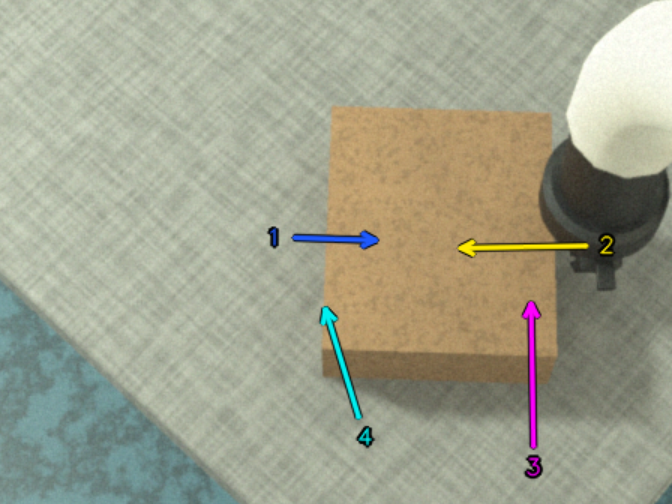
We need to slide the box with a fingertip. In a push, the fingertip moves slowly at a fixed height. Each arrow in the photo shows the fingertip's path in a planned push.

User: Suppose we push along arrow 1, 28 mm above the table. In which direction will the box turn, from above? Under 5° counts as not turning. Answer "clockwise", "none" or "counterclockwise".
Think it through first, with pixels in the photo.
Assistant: The push goes from (294, 237) to (375, 240).
In the photo, it goes mostly right.
The center of mass is at (438, 243).
The push's line passes through the center of mass.
Pushing right, through the center of mass, slides it with almost no turn.
Answer: none
